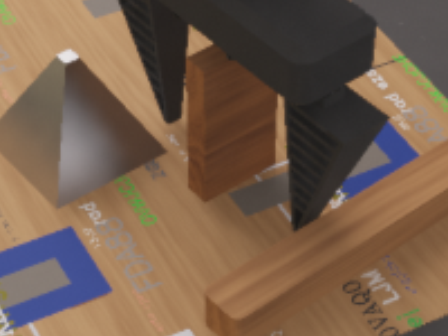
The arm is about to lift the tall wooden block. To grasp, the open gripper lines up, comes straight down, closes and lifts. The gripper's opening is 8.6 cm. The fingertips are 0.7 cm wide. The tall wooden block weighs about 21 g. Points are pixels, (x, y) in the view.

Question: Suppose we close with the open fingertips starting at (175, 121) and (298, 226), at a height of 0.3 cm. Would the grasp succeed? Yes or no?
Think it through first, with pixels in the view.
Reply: Way in: clear.
The fingers overlap it by 7.1 cm from their tips.
Width at the pads: 1.1 cm
Once gripped, the pads press on it head-on.
Weight: about 21 g
Center of mass: (232, 113), 0.1 cm horizontally from the middle of where it's gripped
The pads can hold that.
Answer: Yes
